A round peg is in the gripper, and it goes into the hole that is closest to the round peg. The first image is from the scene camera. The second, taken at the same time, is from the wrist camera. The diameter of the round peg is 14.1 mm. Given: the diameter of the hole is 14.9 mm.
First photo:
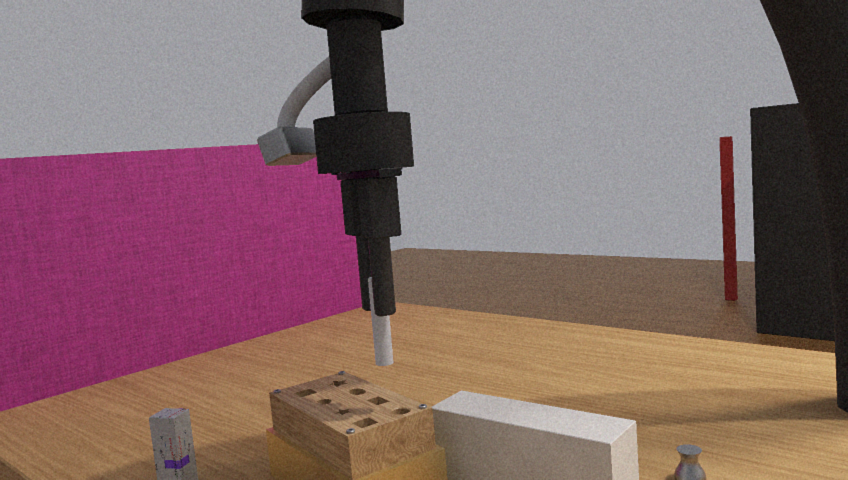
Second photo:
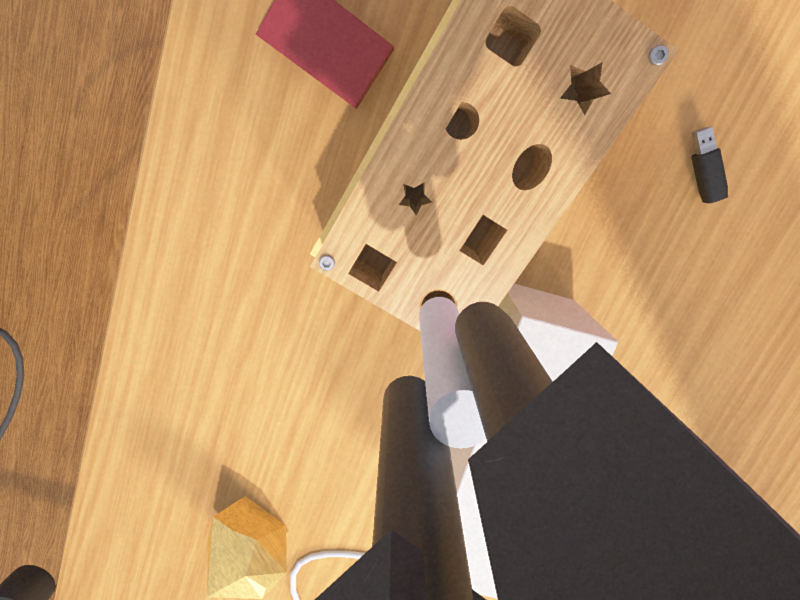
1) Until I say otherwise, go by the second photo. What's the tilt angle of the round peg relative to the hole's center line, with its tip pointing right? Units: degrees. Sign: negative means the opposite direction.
-1
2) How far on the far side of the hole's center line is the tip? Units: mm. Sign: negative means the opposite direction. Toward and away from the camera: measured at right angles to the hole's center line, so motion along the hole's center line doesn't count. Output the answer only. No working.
-9.6
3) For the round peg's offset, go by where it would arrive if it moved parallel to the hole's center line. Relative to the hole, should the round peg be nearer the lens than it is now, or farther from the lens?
Farther
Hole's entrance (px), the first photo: [400, 410]
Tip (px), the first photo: [384, 363]
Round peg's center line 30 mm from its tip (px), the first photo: [381, 326]
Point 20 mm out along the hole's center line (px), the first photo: [398, 386]
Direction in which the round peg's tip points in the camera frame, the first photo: [0.08, 0.99, 0.10]
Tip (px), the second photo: [439, 316]
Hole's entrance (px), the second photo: [438, 307]
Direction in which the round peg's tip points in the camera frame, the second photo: [0.00, -0.29, 0.96]
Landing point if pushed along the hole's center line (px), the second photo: [434, 286]
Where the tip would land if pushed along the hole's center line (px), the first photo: [389, 410]
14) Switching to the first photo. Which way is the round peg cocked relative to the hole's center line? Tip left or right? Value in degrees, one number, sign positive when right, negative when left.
0
